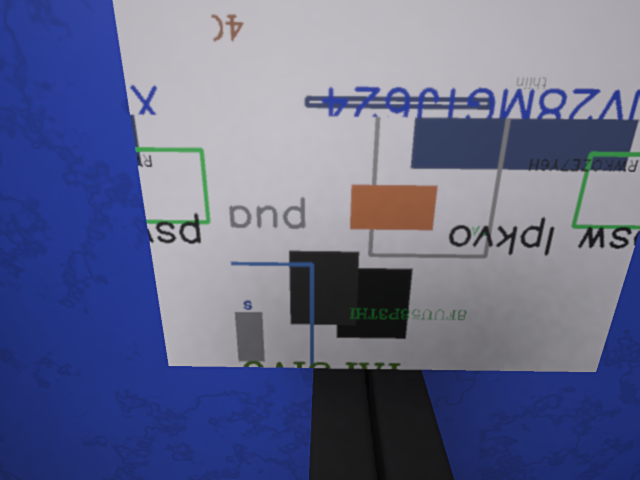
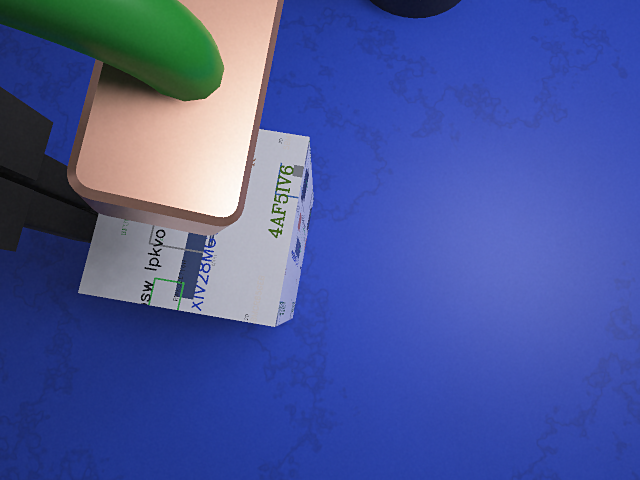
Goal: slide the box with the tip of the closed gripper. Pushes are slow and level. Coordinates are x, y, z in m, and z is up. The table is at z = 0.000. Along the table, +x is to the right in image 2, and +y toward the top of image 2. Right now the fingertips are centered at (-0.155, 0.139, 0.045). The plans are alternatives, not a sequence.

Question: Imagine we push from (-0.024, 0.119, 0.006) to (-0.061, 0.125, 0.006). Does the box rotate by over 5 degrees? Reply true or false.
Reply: false

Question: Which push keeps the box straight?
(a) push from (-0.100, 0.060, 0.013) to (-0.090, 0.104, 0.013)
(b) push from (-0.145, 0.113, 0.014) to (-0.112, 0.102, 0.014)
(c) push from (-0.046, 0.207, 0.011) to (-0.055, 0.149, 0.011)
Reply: (a)

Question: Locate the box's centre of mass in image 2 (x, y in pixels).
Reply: (226, 233)

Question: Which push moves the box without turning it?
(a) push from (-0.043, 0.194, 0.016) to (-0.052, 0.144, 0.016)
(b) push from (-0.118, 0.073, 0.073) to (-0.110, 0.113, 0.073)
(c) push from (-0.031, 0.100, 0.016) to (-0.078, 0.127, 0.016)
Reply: (c)

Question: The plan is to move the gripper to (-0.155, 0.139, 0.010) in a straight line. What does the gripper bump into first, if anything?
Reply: Nothing

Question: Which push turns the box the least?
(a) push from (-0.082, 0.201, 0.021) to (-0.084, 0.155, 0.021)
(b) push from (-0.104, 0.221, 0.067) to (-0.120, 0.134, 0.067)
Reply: (a)
